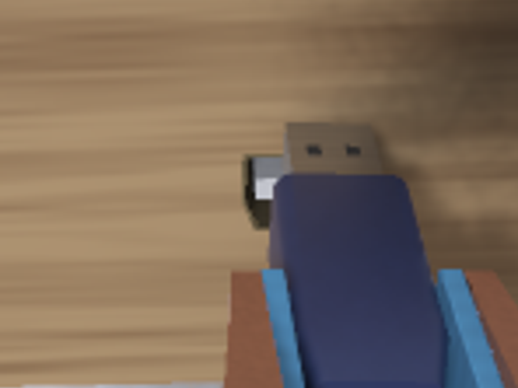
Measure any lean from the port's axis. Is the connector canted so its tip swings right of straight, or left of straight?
Right

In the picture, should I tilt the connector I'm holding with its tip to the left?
Yes

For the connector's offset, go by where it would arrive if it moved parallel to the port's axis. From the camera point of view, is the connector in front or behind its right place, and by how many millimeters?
In front, 3.2 mm

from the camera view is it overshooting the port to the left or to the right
to the right

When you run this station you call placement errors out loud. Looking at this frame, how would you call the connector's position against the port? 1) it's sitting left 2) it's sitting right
2
